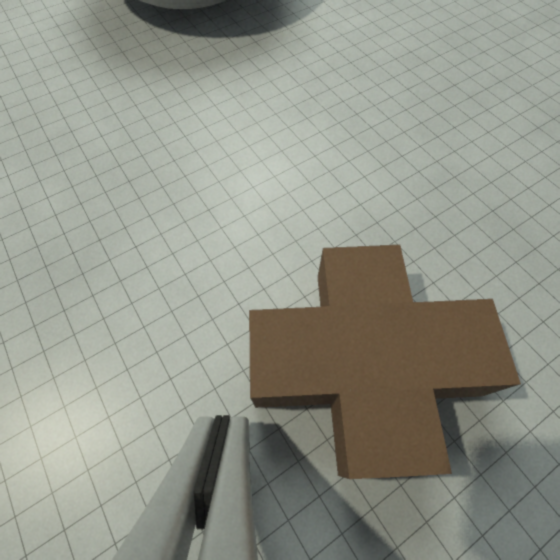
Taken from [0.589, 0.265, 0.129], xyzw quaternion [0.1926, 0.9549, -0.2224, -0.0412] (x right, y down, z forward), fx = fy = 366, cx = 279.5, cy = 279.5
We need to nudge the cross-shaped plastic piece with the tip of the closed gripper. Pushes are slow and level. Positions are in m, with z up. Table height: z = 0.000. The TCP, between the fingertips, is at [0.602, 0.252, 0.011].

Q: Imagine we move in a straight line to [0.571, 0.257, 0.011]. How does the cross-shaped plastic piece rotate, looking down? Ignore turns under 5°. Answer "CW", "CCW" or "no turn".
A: no turn
